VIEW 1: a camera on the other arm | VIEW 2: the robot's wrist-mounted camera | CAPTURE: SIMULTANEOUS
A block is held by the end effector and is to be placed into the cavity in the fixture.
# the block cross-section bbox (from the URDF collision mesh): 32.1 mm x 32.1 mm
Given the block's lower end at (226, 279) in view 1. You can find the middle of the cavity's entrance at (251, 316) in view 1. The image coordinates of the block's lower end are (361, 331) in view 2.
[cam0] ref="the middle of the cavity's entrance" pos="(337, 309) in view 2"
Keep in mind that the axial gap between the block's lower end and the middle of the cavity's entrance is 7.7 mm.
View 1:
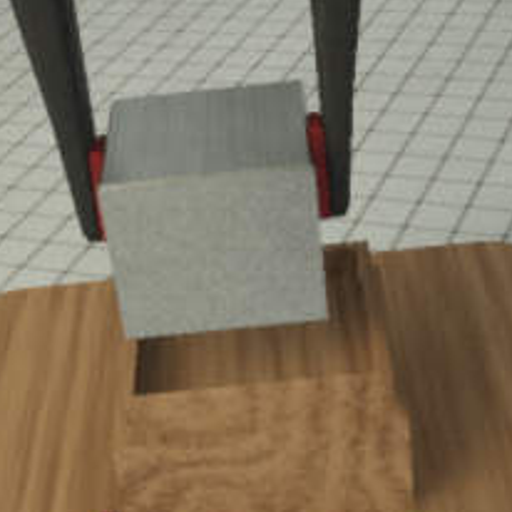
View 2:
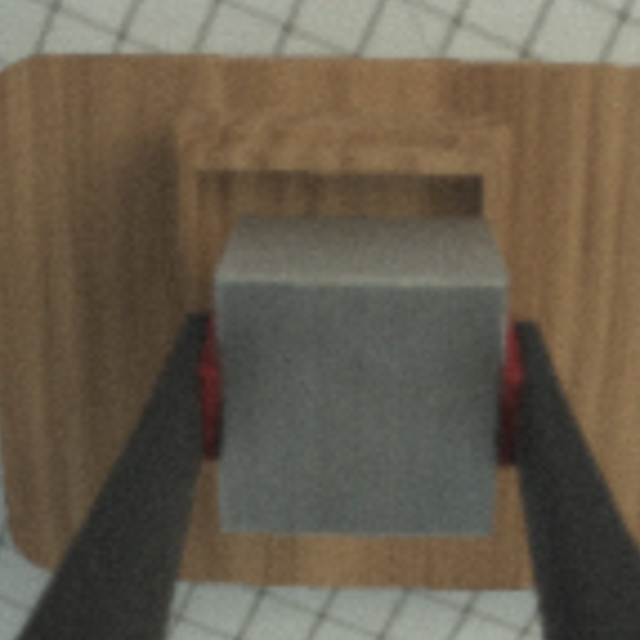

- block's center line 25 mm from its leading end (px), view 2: (359, 405)
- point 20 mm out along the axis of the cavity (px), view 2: (333, 361)
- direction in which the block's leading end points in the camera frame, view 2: [0.01, -0.22, 0.98]
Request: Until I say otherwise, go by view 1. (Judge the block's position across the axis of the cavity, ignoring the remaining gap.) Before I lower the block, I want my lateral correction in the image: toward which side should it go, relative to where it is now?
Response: The right.
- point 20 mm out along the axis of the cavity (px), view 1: (238, 214)
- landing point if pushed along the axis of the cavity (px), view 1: (231, 317)
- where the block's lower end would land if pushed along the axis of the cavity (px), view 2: (362, 312)
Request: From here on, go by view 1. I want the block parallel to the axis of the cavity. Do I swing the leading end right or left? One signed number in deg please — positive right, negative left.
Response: 0
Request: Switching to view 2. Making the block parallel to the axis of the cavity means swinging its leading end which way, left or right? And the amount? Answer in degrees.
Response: 0°
